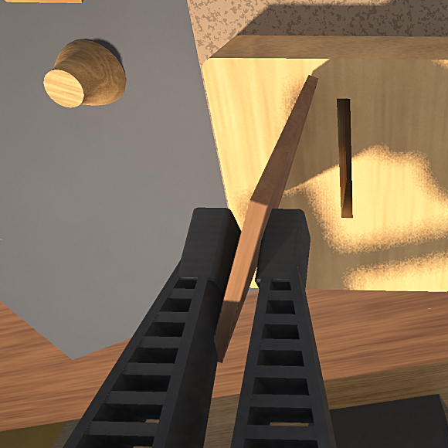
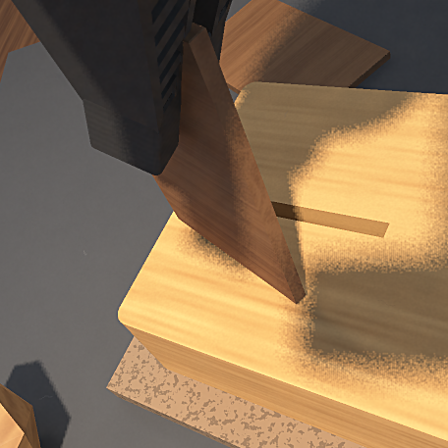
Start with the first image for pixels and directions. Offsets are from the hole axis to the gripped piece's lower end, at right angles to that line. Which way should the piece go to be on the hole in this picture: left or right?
right
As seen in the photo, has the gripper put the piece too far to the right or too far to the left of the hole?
It has put it too far to the left.
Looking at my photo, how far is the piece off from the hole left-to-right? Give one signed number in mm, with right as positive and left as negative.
-21.9 mm
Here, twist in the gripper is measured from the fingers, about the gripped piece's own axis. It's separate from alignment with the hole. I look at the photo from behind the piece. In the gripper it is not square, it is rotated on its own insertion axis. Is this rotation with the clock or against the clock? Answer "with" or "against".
with
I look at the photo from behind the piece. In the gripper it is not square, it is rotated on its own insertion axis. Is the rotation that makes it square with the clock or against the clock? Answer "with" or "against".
against
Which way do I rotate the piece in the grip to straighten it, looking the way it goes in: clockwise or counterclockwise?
counterclockwise
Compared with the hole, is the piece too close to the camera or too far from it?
Too close
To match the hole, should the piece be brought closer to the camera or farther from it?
Farther
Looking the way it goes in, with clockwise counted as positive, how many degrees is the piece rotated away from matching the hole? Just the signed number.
+20
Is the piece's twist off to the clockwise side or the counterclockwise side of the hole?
clockwise
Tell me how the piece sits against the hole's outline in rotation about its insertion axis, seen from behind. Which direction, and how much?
Clockwise, 20 degrees
